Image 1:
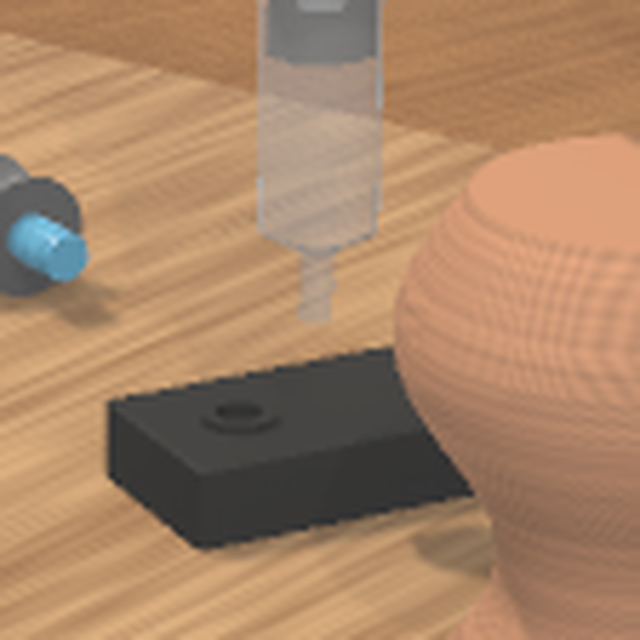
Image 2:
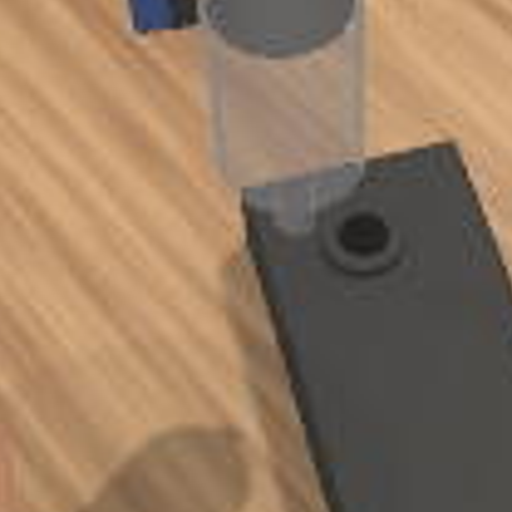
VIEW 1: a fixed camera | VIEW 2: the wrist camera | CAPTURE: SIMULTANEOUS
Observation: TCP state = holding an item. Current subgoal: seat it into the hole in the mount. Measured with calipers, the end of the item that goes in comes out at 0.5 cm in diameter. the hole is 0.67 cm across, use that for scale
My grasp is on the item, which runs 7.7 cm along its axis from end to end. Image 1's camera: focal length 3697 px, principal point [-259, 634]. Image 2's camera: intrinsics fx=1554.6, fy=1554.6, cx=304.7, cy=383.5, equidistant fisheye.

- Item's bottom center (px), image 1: [316, 318]
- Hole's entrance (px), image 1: [238, 411]
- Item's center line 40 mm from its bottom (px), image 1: [321, 32]
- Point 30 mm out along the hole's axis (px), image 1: [241, 207]
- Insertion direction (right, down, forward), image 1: [0.05, 0.90, 0.43]
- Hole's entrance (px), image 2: [363, 234]
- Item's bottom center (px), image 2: [296, 221]
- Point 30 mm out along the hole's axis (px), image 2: [362, 85]
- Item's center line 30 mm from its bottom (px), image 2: [283, 53]
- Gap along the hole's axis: 16 mm
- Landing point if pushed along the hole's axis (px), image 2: [301, 294]
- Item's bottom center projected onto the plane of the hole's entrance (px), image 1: [313, 427]

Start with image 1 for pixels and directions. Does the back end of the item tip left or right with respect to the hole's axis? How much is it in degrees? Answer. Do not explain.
0.0°

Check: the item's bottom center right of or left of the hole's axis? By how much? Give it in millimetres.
Right, 10 mm

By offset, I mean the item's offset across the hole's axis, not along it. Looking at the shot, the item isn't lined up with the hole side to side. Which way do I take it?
Left

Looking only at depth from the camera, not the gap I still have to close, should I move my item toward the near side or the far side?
Toward the far side.
